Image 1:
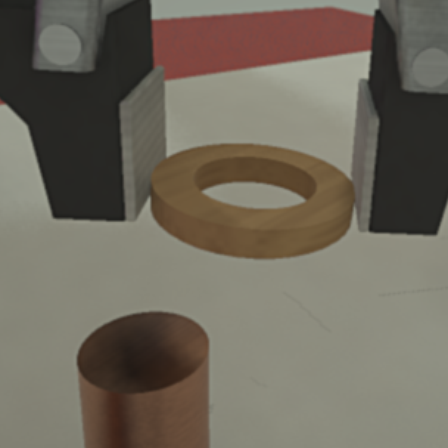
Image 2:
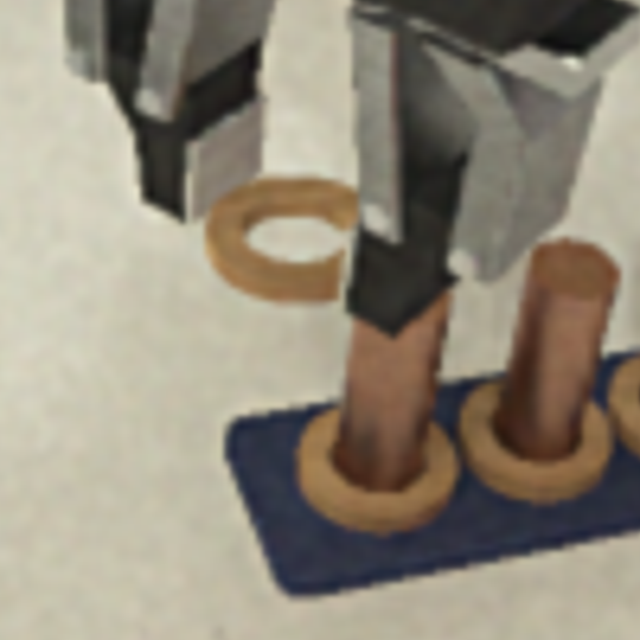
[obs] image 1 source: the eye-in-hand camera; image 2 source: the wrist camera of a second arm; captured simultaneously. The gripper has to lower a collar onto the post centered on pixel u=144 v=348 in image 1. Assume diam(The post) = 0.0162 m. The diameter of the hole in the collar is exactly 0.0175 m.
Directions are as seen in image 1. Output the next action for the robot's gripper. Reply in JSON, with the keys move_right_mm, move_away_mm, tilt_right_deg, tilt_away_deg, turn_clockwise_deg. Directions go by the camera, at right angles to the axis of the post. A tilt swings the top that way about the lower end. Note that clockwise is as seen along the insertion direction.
{"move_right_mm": -14.5, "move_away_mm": -13.6, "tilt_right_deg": -4, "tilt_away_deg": 1, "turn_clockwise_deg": 0}
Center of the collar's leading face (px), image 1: [253, 207]
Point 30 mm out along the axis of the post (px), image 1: [134, 126]
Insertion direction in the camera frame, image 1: [-0.07, 0.93, 0.35]
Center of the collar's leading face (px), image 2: [296, 249]
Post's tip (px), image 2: [404, 294]
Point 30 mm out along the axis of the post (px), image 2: [427, 150]
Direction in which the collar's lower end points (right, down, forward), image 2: [0.02, 0.75, 0.66]
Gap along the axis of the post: 13 mm
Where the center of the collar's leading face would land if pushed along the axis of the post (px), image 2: [289, 309]
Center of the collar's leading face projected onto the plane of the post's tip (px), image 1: [251, 284]
